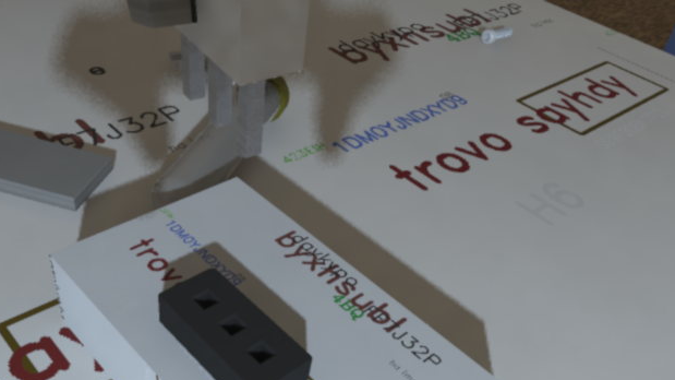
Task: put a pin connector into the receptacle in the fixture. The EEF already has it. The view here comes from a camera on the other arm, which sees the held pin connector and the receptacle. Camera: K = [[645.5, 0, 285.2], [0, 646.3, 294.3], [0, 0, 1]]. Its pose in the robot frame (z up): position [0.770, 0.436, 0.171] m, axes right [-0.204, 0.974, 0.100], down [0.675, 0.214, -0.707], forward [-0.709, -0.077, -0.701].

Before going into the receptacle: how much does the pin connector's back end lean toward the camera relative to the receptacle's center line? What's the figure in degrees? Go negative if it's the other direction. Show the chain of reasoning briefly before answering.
If it were straight, the pin connector would be seen about 60° from end-on
It's seen about 58° from end-on
Its back end leans 60 - 58 = 2° toward the camera, so its bottom points away from the camera
Answer: 2

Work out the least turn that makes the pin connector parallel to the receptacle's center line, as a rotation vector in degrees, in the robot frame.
[-1, -2, 0]

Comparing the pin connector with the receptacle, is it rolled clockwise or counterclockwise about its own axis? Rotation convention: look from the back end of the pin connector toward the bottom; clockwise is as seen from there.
Clockwise

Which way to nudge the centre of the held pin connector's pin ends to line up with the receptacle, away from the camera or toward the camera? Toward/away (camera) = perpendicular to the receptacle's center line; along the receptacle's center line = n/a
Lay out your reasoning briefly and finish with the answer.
Bottom at (220, 121), receptacle at (232, 324)
Gap along the axis ≈ 59.2 mm
Pushed straight in, it lands at (213, 314)
Its miss has a component of 9.1 px away from the camera
Scale that way ≈ 2.69 px/mm
Offset = 9.1 / 2.69 = 3.4 mm
Answer: Toward

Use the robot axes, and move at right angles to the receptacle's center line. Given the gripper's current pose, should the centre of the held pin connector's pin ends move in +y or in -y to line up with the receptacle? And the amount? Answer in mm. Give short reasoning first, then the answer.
Move right ≈ 5.3 mm, along [-0.24, 0.97, 0.00]
Move away from the camera ≈ -3.4 mm, along [-0.97, -0.24, 0.00]
y: 5.3 × 0.97 + -3.4 × -0.24 = 6.0 mm
Answer: +y, 6.0 mm

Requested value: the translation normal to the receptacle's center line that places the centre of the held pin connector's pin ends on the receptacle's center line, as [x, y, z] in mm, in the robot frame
[2.0, 5.9, 0.0]

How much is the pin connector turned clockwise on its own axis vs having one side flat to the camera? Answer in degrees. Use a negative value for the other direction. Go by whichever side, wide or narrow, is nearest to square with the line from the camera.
-29

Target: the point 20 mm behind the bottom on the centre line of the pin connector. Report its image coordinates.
(220, 27)

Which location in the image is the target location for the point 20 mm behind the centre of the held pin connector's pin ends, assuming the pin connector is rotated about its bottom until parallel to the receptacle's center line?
(223, 26)
